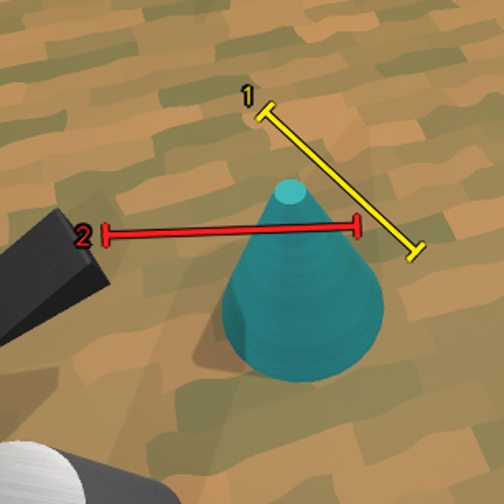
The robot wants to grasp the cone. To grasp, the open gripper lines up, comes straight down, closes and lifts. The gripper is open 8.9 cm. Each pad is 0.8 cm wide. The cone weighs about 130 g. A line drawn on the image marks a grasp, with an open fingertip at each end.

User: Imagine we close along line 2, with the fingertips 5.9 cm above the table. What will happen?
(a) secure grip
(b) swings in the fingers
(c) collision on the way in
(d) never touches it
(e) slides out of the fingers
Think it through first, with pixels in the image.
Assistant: Open fingertips: [105, 235] and [357, 226]
Way in: clear.
The fingers overlap it by 2.1 cm from their tips.
Width at the pads: 2.7 cm
Once gripped, the pads press on it about 20° from head-on.
Weight: about 130 g
Center of mass: [300, 279], 0.1 cm horizontally from the middle of where it's gripped
The pads can hold that.
Answer: a
